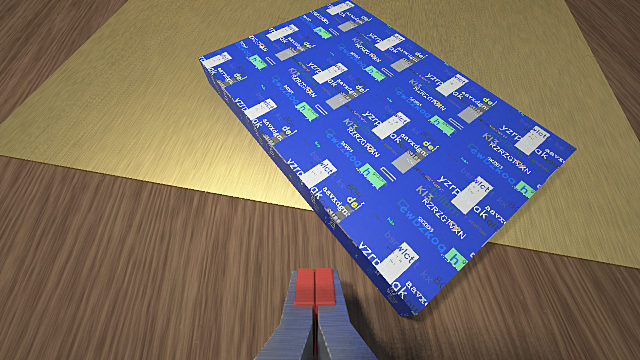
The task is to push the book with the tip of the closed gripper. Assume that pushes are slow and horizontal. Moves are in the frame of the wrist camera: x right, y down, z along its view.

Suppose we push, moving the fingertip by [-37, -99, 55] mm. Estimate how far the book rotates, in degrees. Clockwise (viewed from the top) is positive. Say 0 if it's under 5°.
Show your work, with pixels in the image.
The push goes from [315, 292] to [262, 108].
In the image, it goes mostly up.
The center of mass is at [365, 111].
The push's line passes left of the center of mass.
Pushing up, left of the center of mass, turns it clockwise.
Answer: 12
